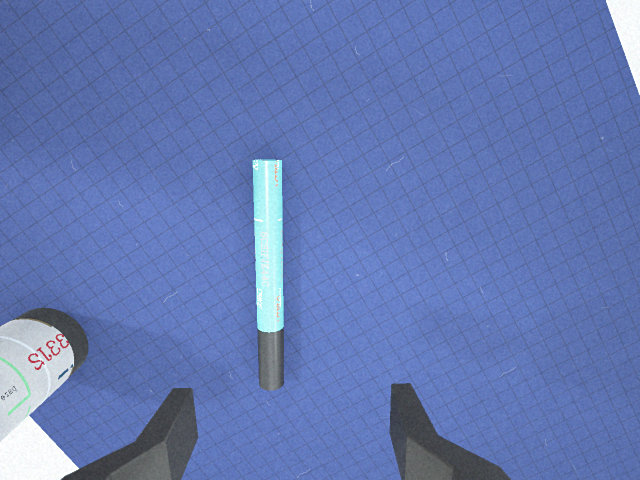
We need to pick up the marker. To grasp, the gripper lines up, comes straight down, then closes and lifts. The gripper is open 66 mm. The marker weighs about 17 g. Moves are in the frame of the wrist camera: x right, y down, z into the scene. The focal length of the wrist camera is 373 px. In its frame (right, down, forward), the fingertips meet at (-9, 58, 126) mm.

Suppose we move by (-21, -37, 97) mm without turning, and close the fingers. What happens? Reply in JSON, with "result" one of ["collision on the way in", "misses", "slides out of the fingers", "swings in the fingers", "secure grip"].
{"result": "secure grip"}
